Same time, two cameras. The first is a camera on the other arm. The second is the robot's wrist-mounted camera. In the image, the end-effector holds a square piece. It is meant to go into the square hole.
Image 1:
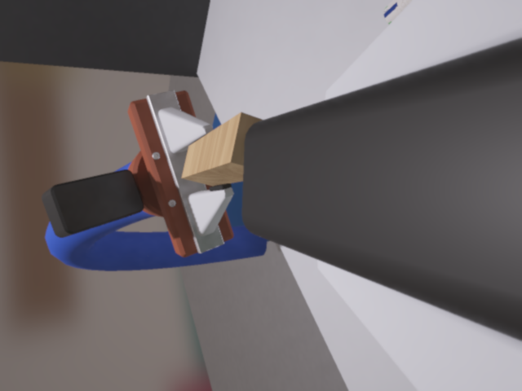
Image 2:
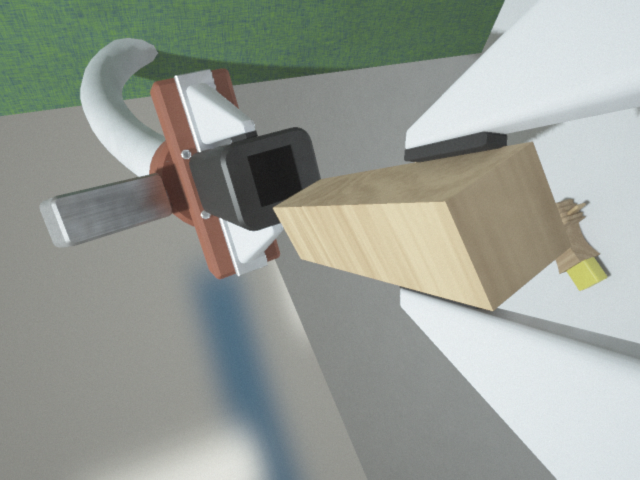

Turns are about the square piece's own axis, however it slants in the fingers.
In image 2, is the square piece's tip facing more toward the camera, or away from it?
away
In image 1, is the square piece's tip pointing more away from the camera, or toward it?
toward
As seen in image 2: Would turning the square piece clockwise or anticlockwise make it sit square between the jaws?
clockwise
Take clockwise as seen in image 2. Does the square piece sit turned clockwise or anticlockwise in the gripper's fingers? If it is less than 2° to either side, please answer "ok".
anticlockwise
